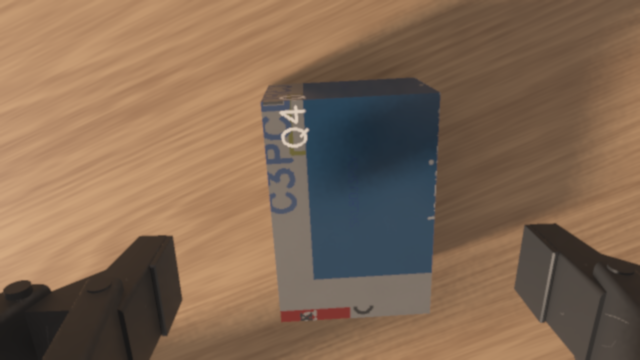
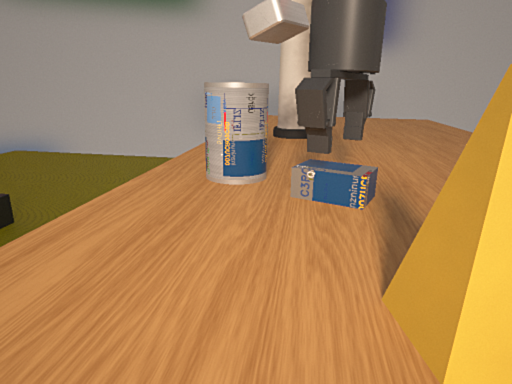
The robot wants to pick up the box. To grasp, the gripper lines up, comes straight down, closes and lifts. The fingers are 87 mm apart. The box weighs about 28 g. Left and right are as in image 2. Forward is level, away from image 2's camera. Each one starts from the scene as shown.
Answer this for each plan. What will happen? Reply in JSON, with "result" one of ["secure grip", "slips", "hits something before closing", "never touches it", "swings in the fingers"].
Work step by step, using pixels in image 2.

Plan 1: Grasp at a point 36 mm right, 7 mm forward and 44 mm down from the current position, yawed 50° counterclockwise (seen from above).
Open fingertips: (344, 176) and (396, 199)
Their height above the table: 10 mm
Way in: clear.
The fingers overlap it by 21 mm from their tips.
They meet a corner or a slope.
That's too steep for friction to hold.
Answer: {"result": "slips"}

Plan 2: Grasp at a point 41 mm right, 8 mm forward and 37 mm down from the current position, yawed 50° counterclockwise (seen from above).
Open fingertips: (349, 170) and (403, 192)
Their height above the table: 17 mm
Way in: clear.
The fingers overlap it by 14 mm from their tips.
They meet a corner or a slope.
That's too steep for friction to hold.
Answer: {"result": "slips"}

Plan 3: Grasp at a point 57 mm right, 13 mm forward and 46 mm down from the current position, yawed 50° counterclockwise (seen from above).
Open fingertips: (361, 178) and (415, 200)
Their height above the table: 7 mm
Way in: clear.
Between the pads: nothing. They close 4 mm to the side of it.
Answer: {"result": "never touches it"}

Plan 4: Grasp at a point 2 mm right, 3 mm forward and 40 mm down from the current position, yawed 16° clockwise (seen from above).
Open fingertips: (307, 192) and (358, 177)
Their height above the table: 13 mm
Way in: clear.
The fingers overlap it by 18 mm from their tips.
Width at the pads: 57 mm
Once gripped, the pads press on it about 15° from head-on.
Weight: about 28 g
Center of mass: (334, 182), 2 mm horizontally from the middle of where it's gripped
The pads can hold that.
Answer: {"result": "secure grip"}

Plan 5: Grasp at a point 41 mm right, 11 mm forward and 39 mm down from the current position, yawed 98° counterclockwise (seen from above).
Open fingertips: (330, 176) and (418, 186)
Their height above the table: 14 mm
Way in: a finger hits the box at (331, 161).
Answer: {"result": "hits something before closing"}

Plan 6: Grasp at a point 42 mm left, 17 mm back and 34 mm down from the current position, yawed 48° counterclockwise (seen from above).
Open fingertips: (278, 172) and (314, 196)
Their height above the table: 19 mm
Way in: clear.
The fingers overlap it by 12 mm from their tips.
They meet a corner or a slope.
That's too steep for friction to hold.
Answer: {"result": "slips"}

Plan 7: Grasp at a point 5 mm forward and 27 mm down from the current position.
Open fingertips: (317, 180) and (347, 163)
Their height above the table: 26 mm
Way in: clear.
The fingers overlap it by 5 mm from their tips.
Width at the pads: 49 mm
Once gripped, the pads press on it head-on.
Weight: about 28 g
Center of mass: (334, 182), 1 mm horizontally from the middle of where it's gripped
The pads can hold that.
Answer: {"result": "secure grip"}

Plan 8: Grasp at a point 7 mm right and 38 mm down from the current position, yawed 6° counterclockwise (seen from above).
Open fingertips: (330, 194) and (350, 174)
Their height above the table: 15 mm
Way in: clear.
The fingers overlap it by 16 mm from their tips.
Width at the pads: 50 mm
Once gripped, the pads press on it head-on.
Weight: about 28 g
Center of mass: (334, 182), 8 mm horizontally from the middle of where it's gripped
The pads can hold that.
Answer: {"result": "secure grip"}
